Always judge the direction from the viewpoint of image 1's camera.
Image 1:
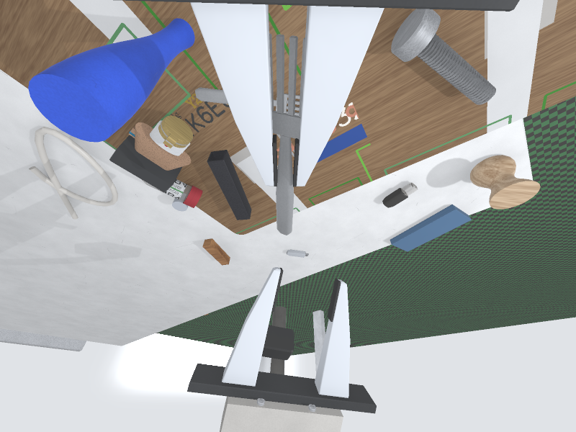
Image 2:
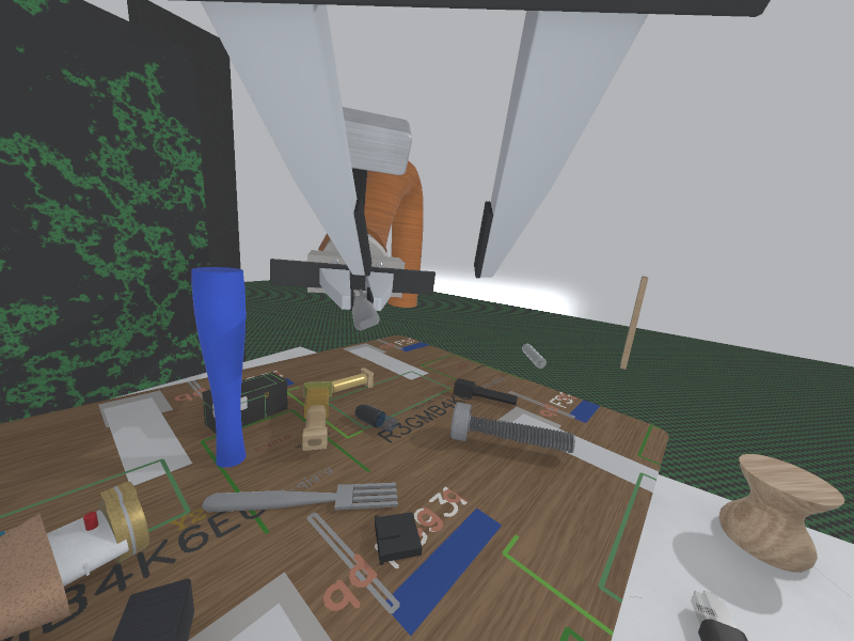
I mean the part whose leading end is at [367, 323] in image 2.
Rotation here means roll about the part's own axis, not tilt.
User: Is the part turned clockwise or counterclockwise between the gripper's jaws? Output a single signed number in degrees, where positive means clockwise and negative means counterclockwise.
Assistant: 25

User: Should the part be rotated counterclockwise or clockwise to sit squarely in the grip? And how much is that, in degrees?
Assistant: counterclockwise, 25°
